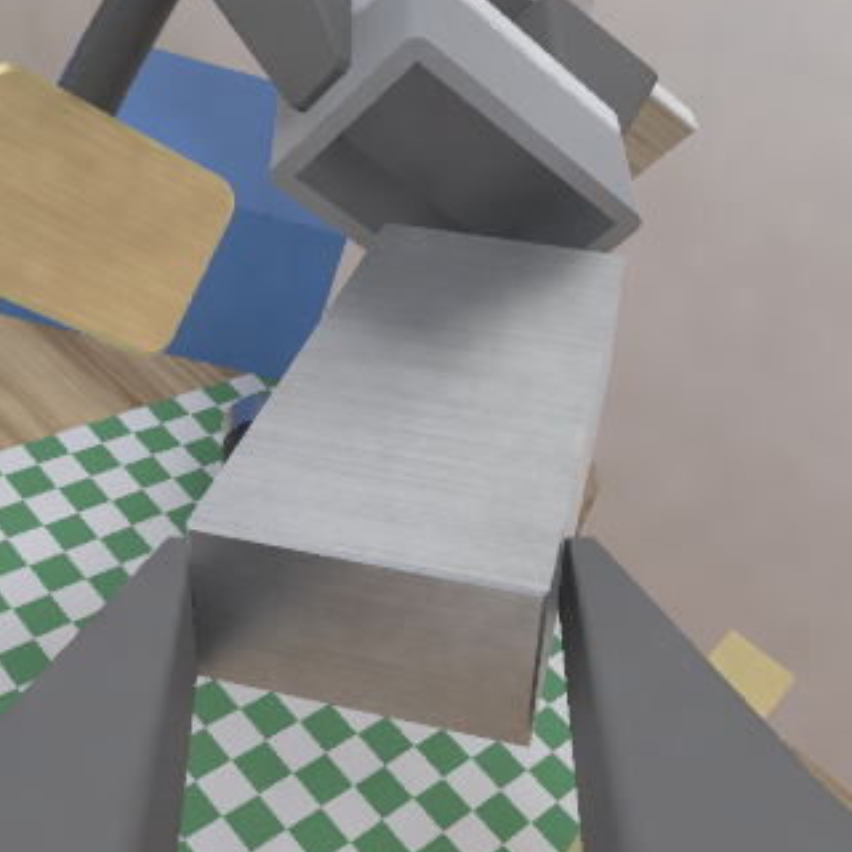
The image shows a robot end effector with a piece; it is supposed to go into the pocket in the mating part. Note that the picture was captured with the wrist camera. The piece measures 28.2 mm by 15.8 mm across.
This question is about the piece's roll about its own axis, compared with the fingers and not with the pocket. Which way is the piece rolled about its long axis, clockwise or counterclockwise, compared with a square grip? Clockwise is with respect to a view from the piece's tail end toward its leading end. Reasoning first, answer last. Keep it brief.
Across its leading end, its midline runs from (384,281) to (616,315)
Square in the fingers, that would run from (384,284) to (617,312)
So it's rolled about 2° clockwise
Final answer: Clockwise
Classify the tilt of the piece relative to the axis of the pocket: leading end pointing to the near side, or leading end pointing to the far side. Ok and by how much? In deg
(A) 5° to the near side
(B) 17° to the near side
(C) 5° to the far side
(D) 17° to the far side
D
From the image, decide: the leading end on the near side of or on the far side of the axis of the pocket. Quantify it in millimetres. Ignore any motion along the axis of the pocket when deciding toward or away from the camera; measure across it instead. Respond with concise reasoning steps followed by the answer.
Leading end at (498,298), pocket at (458,200)
Gap along the axis ≈ 8.3 mm
Pushed straight in, it lands at (494,253)
Its miss has a component of 55.7 px to the far side
Scale that way ≈ 6.43 px/mm
Offset = 55.7 / 6.43 = 8.7 mm
Final answer: Far side, 8.7 mm
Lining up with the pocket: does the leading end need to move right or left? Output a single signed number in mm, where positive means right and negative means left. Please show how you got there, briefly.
Leading end at (498,298), pocket at (458,200)
Gap along the axis ≈ 8.3 mm
Pushed straight in, it lands at (494,253)
Its miss has a component of 31.1 px right
Scale that way ≈ 8.21 px/mm
Offset = 31.1 / 8.21 = 3.8 mm
Final answer: -3.8
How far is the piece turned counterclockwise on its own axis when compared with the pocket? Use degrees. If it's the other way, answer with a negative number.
42
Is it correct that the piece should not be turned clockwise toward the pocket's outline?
No
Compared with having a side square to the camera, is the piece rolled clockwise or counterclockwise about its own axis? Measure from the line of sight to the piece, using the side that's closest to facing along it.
Counterclockwise
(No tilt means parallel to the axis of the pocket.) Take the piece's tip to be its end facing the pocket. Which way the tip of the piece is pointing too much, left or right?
It points too much to the right.
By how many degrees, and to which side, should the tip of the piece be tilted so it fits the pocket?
13° to the left
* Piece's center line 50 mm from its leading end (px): (394,551)
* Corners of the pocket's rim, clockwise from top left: (294,176), (417,60), (617,223), (493,318)
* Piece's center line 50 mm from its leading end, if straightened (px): (534,665)
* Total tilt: 21°
